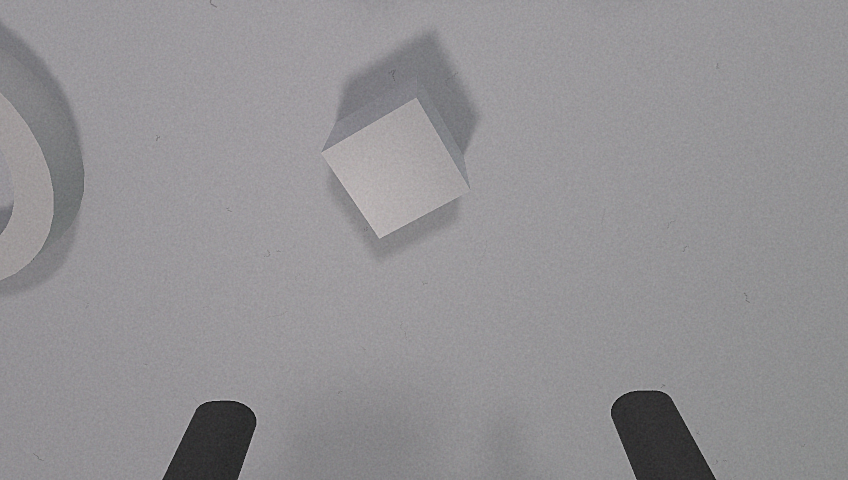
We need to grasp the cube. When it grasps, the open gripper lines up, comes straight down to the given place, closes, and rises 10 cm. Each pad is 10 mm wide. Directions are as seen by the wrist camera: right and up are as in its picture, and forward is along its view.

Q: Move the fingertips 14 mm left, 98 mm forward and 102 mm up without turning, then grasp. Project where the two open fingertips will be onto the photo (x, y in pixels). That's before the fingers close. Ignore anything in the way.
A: (295, 55) and (487, 49)

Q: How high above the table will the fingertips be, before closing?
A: 20 mm

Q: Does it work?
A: No
